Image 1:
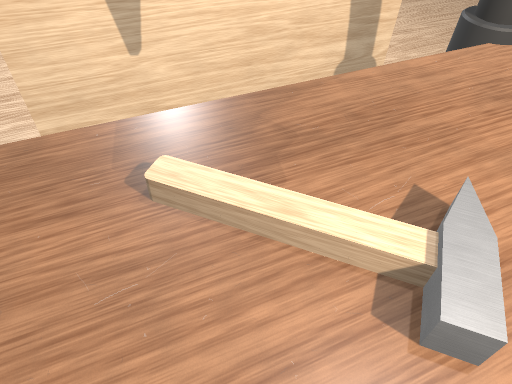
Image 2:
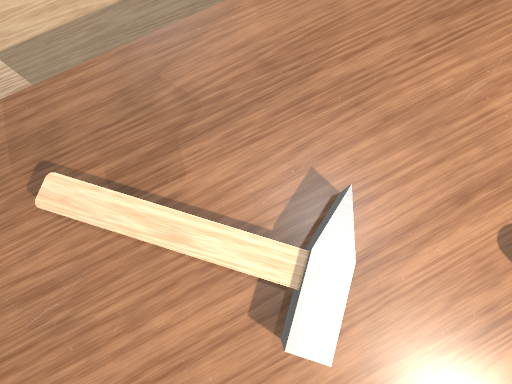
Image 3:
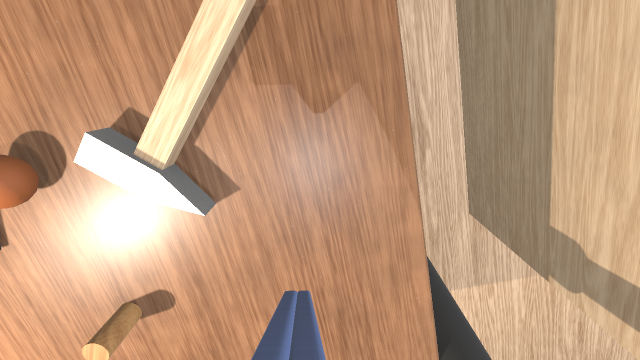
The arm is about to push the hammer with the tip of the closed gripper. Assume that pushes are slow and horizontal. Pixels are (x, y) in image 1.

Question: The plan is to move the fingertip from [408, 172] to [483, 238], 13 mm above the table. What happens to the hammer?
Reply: It slides, and turns clockwise by about 30° (seen from above).
